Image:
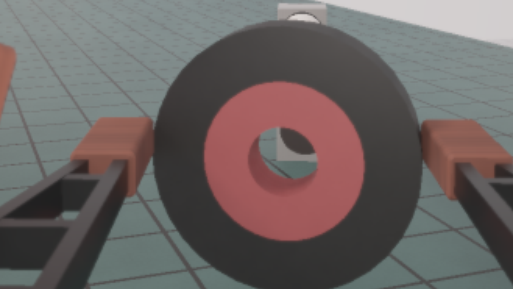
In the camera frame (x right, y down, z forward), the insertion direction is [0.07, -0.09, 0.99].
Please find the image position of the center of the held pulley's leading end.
[291, 146]

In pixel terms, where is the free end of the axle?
[305, 130]

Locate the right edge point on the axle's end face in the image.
[330, 130]

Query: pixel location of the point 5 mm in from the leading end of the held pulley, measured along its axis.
[286, 154]

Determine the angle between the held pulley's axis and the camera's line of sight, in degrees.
18.6°

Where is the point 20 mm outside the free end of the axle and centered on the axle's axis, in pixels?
[306, 161]

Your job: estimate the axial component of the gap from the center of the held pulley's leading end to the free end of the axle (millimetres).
11.2 mm

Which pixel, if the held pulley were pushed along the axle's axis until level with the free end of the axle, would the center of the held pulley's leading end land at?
[291, 129]

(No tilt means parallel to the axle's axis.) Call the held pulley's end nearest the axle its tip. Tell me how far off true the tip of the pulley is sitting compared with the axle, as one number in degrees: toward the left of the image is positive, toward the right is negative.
-8.7°

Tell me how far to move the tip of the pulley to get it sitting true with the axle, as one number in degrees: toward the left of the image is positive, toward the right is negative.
8.7°
